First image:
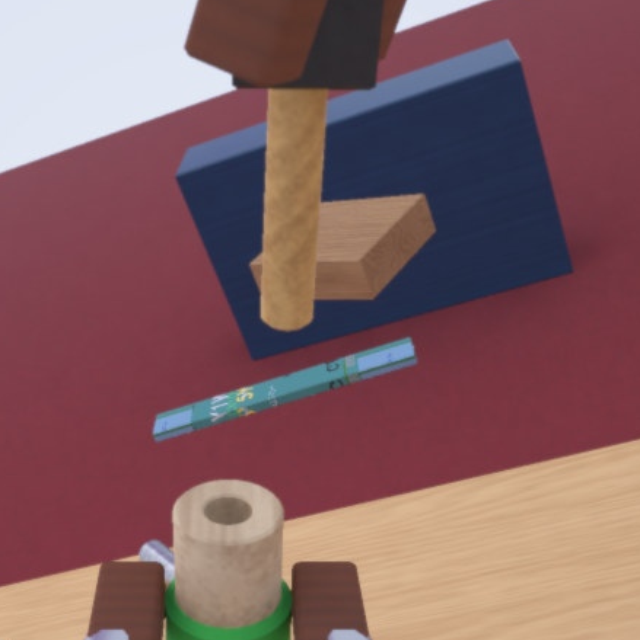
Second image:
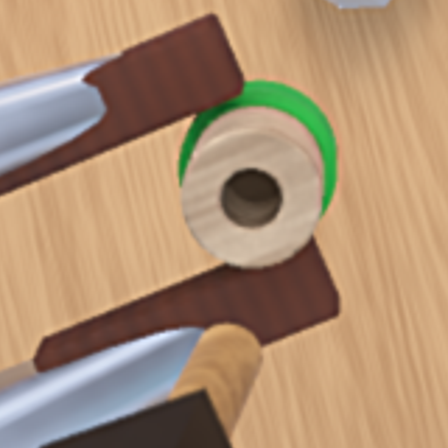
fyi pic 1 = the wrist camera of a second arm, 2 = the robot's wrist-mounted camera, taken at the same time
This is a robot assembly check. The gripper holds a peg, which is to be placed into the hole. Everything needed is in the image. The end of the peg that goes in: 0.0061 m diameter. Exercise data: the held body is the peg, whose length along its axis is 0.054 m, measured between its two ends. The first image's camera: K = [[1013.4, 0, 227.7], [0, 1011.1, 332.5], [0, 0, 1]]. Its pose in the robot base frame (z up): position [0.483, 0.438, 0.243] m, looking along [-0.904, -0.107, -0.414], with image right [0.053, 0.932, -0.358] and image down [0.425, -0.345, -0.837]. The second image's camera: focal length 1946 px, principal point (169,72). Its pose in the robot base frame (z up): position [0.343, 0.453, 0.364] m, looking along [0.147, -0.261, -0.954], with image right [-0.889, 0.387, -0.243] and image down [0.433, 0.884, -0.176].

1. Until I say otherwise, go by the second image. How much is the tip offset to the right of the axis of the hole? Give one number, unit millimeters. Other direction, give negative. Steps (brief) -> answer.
Tip at (230,354), hole at (251,199)
Gap along the axis ≈ 29.3 mm
Pushed straight in, it lands at (246,271)
Its miss has a component of 4.3 px to the left
Scale that way ≈ 9.61 px/mm
Offset = 4.3 / 9.61 = 0.4 mm
So: -0.4
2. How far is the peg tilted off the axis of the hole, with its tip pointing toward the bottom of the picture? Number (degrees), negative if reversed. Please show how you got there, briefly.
Tip at (230,354)
20 mm back along its center line: (187,442)
If it were straight, that would be at (215,428)
The difference has a component of 15.5 px toward the bottom of the picture
At about 12.07 px/mm, that's 15.5 / 12.07 = 1.3 mm
Its rear end leans asin(1.3 / 20) = 4° that way, so its tip points toward the top of the picture
So: -4
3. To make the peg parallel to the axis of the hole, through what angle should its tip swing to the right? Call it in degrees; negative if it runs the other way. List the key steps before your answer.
Tip at (230,354)
20 mm back along its center line: (187,442)
If it were straight, that would be at (215,428)
The difference has a component of 28.6 px to the left
At about 12.55 px/mm, that's 28.6 / 12.55 = 2.3 mm
Its rear end leans asin(2.3 / 20) = 7° that way, so its tip points to the right
So: -7
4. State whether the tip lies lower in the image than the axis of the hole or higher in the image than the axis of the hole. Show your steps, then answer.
Tip at (230,354), hole at (251,199)
Gap along the axis ≈ 29.3 mm
Pushed straight in, it lands at (246,271)
Its miss has a component of 72.0 px toward the bottom of the picture
Scale that way ≈ 9.38 px/mm
Offset = 72.0 / 9.38 = 7.7 mm
So: lower
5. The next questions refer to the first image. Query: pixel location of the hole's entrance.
(228,508)
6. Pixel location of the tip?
(286,319)
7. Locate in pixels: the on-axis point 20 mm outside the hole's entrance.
(228,375)
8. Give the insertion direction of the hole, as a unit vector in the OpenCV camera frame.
[0.00, 0.91, 0.43]
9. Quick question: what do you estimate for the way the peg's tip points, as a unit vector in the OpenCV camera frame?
[-0.01, 0.84, 0.54]
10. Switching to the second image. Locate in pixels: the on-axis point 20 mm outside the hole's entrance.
(241,245)
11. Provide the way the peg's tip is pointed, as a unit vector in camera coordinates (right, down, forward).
[0.20, -0.21, 0.96]
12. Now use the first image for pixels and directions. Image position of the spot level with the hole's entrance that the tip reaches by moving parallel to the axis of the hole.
(280,524)
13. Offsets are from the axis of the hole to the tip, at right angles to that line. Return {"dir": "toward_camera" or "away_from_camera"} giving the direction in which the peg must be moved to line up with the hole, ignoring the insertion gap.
{"dir": "away_from_camera"}
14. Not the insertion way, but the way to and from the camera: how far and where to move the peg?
3.3 mm farther from the camera
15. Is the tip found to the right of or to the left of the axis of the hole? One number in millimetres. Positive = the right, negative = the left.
+6.9
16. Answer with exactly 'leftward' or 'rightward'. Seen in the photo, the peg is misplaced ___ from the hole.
rightward
